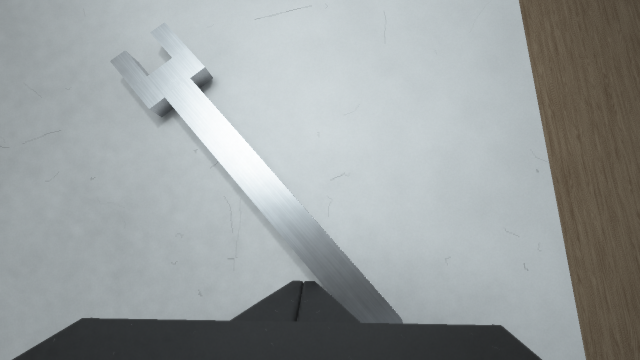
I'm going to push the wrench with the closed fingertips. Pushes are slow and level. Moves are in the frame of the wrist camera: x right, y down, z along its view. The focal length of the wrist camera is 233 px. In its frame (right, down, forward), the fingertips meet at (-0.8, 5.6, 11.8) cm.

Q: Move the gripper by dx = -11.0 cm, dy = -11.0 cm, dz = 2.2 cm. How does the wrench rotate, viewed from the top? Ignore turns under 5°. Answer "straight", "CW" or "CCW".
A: straight

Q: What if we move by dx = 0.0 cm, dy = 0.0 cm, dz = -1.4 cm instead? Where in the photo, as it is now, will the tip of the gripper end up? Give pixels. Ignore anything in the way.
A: (301, 304)

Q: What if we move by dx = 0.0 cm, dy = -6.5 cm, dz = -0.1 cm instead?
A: (303, 161)
